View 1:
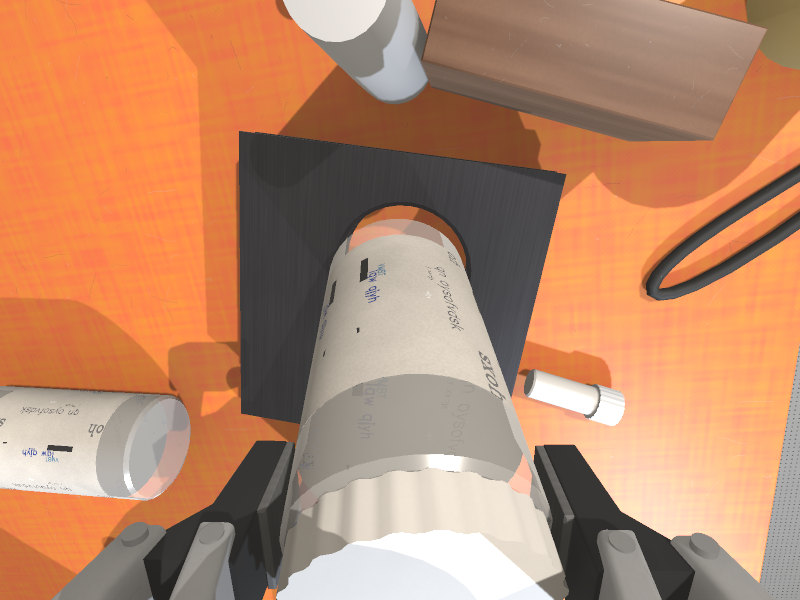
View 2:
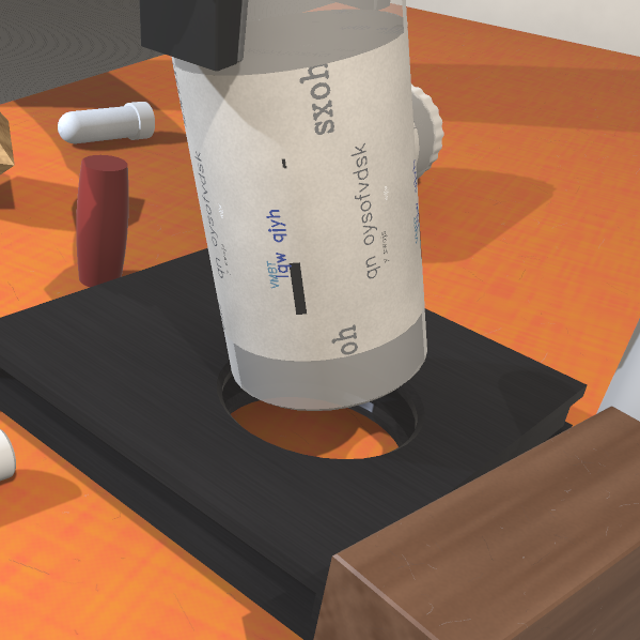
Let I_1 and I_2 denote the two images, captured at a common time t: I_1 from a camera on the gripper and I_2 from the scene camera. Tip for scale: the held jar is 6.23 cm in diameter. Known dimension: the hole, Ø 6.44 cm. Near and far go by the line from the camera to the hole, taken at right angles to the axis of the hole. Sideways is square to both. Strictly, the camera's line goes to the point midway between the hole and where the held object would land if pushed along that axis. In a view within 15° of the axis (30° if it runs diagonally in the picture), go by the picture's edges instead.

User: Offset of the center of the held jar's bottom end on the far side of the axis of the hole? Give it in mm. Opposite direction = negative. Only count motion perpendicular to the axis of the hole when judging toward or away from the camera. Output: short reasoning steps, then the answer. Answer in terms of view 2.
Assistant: View 2: leading end at (328, 358), hole at (320, 395)
View 1: leading end at (396, 280), hole at (401, 271)
Let g be the gap along the axis, d the offset away from view 2's camera, and s the offset to the right in view 2
s ≈ 0.2 mm
In view 2 it looks 12.0 mm out along the axis: 0.85 g + 0.53 d = 12.0
In view 1 it looks -0.6 mm across the axis (right is positive): -0.68 d - 0.73 s = -0.6
Solving: g = 13.7 mm, d = 0.7 mm
=> 0.7

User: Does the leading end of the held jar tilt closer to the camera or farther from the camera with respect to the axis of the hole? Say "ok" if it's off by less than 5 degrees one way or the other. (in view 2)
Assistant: ok

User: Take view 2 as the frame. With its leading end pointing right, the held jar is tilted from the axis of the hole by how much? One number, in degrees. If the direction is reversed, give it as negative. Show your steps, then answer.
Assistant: Leading end at (328, 358)
50 mm back along its center line: (310, 212)
If it were straight, that would be at (356, 212)
The difference has a component of 45.4 px left
At about 3.43 px/mm, that's 45.4 / 3.43 = 13.2 mm
Its back end leans asin(13.2 / 50) = 15° that way, so its leading end points right
=> 15
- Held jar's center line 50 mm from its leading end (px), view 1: (401, 347)
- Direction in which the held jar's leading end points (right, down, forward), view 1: [-0.04, -0.53, 0.84]
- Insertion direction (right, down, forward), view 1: [0.12, -0.34, 0.93]
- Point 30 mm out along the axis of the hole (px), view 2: (336, 314)
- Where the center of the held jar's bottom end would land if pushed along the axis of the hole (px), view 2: (321, 394)
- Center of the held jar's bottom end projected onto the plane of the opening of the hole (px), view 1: (400, 271)
